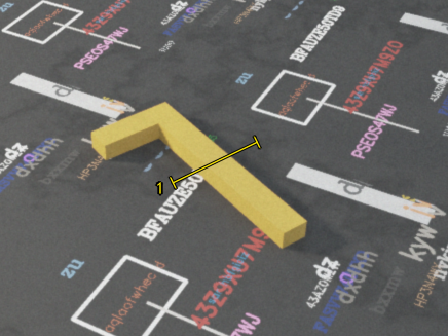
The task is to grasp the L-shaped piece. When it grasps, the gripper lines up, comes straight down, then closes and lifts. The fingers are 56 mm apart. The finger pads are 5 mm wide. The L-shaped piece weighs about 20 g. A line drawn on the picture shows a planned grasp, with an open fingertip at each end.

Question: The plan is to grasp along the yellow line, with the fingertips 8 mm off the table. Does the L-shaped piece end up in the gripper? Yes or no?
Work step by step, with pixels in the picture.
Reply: Open fingertips: (172, 182) and (257, 142)
Way in: clear.
The fingers overlap it by 3 mm from their tips.
Width at the pads: 14 mm
Once gripped, the pads press on it head-on.
Weight: about 20 g
Center of mass: (197, 161), 10 mm horizontally from the middle of where it's gripped
The pads can hold that.
Answer: Yes
